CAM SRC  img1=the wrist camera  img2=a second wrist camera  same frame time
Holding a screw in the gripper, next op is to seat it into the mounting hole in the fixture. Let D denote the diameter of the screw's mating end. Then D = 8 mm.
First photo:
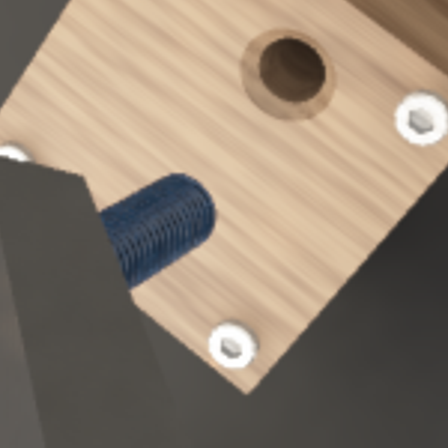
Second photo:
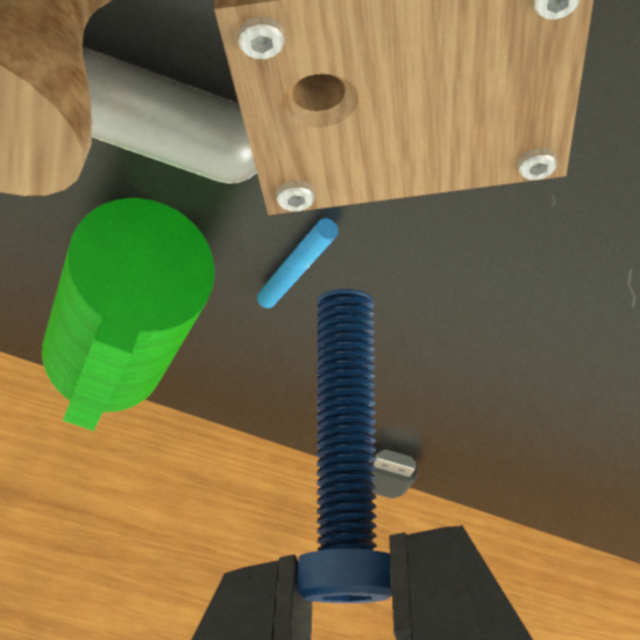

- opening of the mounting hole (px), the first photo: (287, 75)
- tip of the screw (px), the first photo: (182, 210)
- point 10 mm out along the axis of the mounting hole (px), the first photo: (260, 105)
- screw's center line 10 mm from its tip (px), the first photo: (138, 236)
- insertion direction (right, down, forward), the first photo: [0.46, -0.34, 0.82]
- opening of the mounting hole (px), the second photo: (319, 101)
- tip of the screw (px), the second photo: (345, 299)
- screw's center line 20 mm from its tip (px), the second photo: (346, 439)
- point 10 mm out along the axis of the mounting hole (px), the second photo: (325, 153)
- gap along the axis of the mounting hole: 36.3 mm
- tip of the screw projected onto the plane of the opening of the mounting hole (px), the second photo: (322, 95)
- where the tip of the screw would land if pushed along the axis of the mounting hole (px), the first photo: (292, 84)
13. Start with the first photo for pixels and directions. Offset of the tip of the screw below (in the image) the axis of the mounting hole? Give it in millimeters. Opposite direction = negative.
+1.0
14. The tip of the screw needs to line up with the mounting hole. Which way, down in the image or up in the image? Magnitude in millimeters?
1.0 mm up
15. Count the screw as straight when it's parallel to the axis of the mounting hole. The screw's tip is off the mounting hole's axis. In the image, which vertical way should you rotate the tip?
Up
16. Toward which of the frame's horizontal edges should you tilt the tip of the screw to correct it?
Toward the top edge
